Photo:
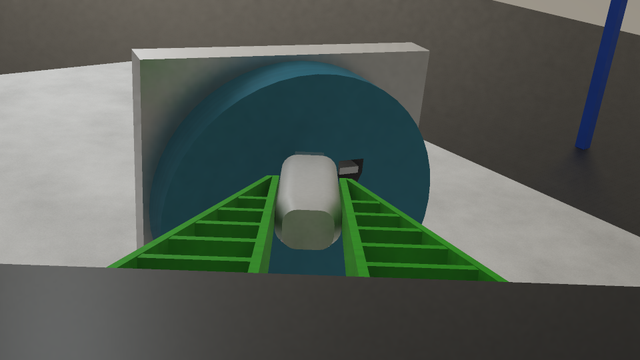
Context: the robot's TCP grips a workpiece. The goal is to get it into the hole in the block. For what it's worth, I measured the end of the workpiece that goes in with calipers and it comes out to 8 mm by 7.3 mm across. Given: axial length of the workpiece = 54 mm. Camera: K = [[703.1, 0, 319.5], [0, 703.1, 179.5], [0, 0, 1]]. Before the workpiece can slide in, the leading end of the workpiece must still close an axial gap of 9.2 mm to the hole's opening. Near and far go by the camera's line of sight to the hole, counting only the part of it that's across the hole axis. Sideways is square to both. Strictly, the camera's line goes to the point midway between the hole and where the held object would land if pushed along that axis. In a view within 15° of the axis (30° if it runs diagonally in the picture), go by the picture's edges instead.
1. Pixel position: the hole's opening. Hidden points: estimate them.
(350, 171)
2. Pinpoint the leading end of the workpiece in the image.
(309, 164)
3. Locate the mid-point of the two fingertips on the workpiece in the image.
(308, 185)
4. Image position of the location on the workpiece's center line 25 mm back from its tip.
(308, 190)
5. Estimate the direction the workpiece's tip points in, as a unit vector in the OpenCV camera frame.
[-0.01, -0.27, 0.96]
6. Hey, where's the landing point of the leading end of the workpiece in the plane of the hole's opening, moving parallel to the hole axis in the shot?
(296, 152)
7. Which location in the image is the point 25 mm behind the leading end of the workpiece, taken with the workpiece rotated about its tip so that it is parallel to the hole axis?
(349, 202)
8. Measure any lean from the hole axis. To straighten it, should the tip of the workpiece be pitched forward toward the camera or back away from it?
The tip should be pitched forward toward the camera.
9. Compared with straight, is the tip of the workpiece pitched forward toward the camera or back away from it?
The tip is pitched back away from the camera.
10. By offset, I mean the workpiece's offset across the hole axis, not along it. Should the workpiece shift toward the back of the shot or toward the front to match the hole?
Toward the back
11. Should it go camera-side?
No.
